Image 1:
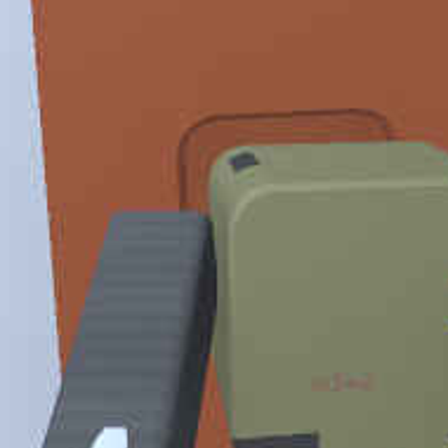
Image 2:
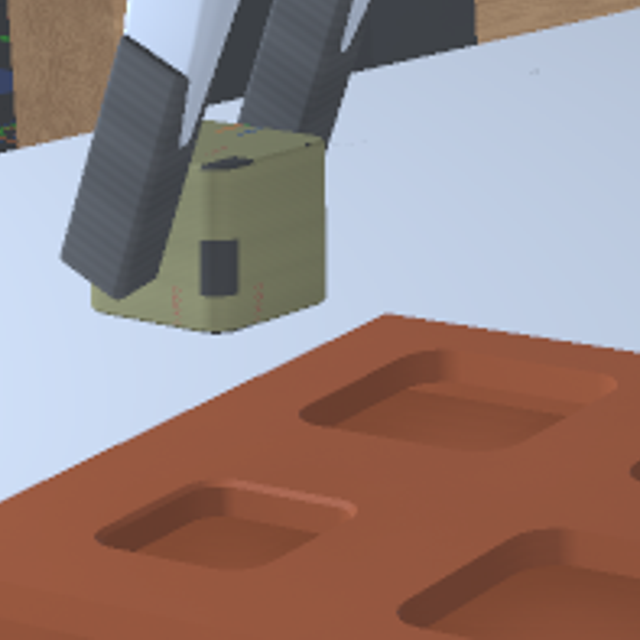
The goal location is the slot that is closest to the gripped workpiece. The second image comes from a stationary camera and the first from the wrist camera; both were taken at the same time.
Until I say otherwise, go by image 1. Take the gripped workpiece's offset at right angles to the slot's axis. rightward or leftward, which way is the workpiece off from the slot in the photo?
rightward
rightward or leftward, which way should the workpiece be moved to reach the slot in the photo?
leftward
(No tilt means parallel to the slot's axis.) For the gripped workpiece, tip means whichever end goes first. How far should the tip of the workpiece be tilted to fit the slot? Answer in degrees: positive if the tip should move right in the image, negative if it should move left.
+4°
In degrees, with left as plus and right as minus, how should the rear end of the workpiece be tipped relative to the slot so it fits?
+4°
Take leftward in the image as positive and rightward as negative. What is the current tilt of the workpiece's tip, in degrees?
4°
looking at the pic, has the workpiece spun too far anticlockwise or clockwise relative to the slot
clockwise
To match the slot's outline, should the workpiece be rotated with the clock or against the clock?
against
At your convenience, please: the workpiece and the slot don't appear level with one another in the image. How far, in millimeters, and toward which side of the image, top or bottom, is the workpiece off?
Toward the top, 2 mm
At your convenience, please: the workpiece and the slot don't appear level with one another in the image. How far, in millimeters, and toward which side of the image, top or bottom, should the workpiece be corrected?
Toward the bottom, 2 mm
